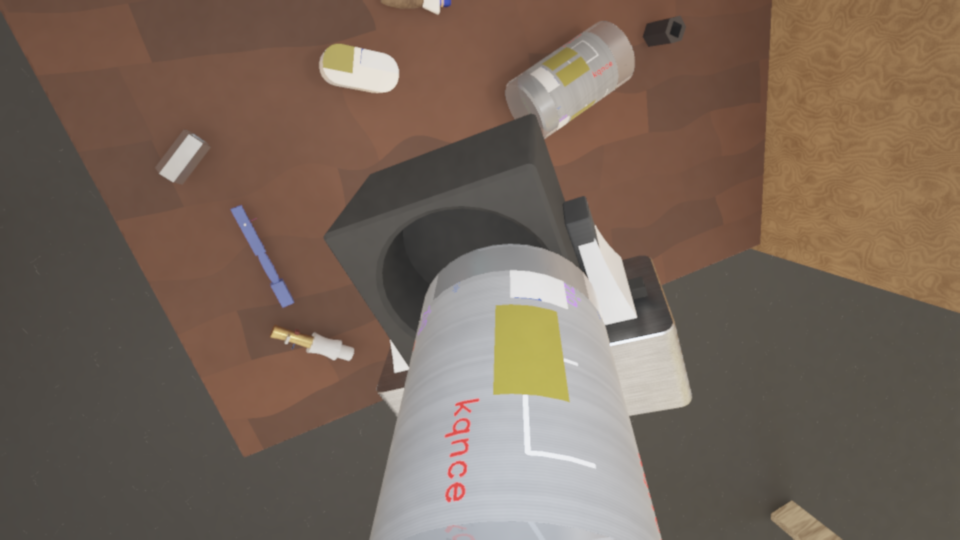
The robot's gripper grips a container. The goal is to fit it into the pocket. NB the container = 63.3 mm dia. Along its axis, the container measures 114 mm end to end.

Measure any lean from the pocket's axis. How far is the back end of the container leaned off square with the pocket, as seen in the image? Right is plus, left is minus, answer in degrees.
3.3°

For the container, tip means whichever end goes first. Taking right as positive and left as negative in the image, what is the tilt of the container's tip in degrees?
-3.3°

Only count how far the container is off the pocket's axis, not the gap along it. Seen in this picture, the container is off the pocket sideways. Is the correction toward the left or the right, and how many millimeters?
Toward the left, 17 mm

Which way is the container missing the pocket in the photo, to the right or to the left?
It's missing it to the right.

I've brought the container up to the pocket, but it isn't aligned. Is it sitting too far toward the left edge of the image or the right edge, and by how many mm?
The right edge, 17 mm
